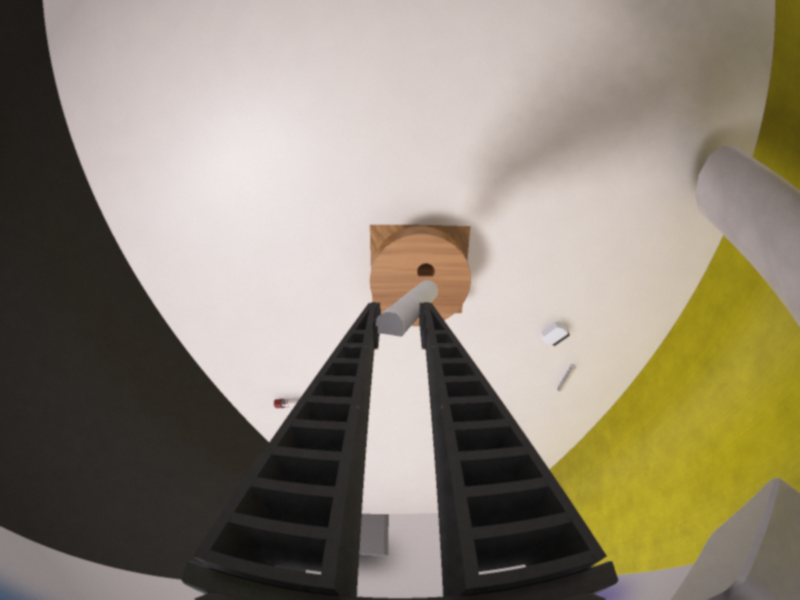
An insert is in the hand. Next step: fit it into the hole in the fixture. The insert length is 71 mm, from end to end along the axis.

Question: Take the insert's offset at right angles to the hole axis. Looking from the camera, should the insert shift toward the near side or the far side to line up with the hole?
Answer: Far side
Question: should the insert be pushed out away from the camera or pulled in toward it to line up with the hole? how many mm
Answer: pushed out away from the camera, 4.9 mm
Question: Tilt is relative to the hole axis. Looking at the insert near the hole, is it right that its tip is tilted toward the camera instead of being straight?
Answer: No
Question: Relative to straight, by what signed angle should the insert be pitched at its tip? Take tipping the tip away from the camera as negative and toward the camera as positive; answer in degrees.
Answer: +16°
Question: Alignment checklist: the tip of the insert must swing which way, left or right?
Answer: left
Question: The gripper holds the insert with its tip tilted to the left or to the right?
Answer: The tip is tilted to the right.
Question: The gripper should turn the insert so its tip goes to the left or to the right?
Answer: So the tip goes to the left.
